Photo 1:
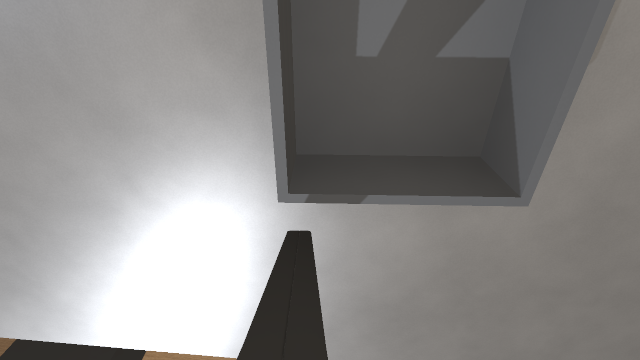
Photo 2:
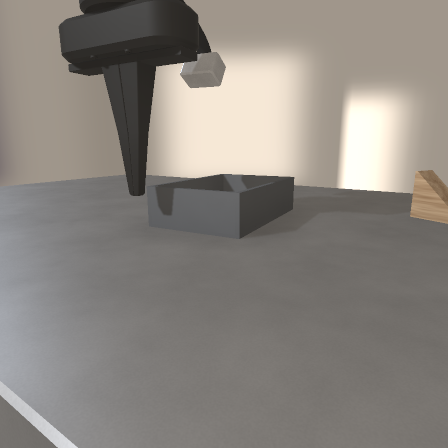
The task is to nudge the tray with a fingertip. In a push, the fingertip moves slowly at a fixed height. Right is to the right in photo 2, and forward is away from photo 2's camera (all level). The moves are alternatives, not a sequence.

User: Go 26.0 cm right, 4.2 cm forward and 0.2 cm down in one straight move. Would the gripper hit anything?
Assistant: Yes

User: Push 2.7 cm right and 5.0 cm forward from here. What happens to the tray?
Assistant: It slides, and turns clockwise by about 10° (seen from above).

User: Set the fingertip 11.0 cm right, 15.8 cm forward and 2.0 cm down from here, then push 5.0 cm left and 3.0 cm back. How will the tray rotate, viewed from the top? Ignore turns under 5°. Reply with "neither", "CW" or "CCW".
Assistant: CCW

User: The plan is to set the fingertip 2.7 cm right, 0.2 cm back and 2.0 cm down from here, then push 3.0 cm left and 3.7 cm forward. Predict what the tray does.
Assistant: It slides, and turns clockwise by about 10° (seen from above).

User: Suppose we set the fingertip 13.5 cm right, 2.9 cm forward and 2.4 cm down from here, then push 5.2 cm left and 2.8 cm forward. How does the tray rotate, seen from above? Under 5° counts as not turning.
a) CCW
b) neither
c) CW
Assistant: b

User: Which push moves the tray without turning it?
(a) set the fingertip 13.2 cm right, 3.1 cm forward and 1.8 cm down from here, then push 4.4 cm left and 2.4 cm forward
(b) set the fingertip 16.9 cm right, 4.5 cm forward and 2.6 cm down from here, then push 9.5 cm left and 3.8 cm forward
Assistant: (a)

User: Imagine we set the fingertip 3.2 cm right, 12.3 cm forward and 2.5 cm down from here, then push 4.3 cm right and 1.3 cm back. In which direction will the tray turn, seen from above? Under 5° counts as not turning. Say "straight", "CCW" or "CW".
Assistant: CW

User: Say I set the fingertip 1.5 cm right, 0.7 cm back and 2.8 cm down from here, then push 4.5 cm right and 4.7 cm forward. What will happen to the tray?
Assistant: It slides along with almost no turn.

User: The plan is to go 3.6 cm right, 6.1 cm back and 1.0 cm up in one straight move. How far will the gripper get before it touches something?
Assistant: All the way

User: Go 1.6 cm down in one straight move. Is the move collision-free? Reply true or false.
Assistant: true

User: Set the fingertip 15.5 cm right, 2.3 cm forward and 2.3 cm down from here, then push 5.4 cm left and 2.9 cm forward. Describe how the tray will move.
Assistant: It slides along with almost no turn.

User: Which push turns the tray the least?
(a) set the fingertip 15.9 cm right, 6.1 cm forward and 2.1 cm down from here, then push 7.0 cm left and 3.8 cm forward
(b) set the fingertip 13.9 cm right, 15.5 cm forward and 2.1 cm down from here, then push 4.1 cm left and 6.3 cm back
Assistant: (b)

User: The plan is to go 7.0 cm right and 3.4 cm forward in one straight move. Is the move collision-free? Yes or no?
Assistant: No
